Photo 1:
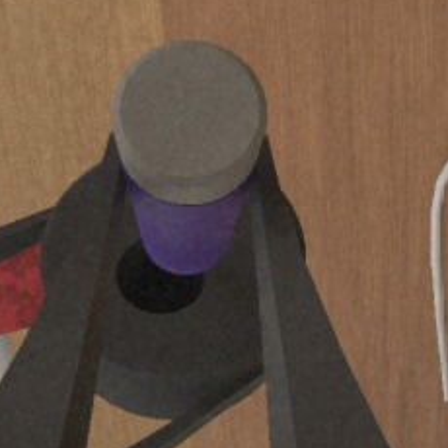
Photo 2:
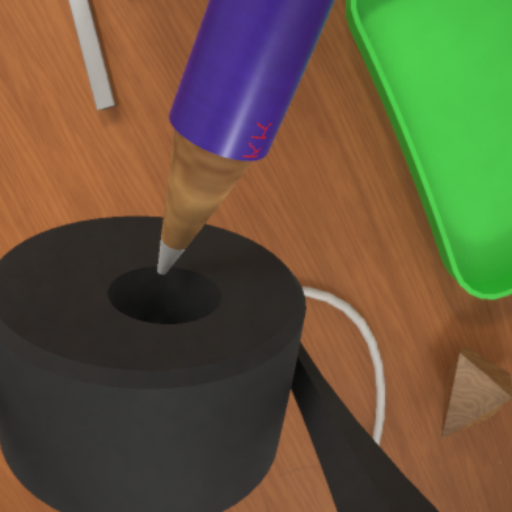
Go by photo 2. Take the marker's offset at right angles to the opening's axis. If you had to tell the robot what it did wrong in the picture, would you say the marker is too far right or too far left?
I'd say it's too far left.
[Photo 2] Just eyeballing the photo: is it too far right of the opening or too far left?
It's too far left.
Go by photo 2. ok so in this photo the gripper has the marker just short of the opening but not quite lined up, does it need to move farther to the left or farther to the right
farther to the right
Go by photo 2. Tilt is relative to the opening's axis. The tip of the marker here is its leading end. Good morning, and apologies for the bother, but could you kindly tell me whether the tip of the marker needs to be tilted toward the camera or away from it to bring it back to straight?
Toward
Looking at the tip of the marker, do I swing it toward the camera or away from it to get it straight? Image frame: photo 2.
Toward
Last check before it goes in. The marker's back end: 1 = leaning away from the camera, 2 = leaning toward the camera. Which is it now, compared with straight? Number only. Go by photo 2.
2
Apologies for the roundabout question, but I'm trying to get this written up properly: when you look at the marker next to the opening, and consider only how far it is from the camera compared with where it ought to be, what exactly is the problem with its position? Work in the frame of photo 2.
It's too far from the camera
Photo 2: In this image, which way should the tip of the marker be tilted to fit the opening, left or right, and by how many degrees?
Right, 16 degrees
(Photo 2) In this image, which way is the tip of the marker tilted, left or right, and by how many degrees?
Left, 16 degrees
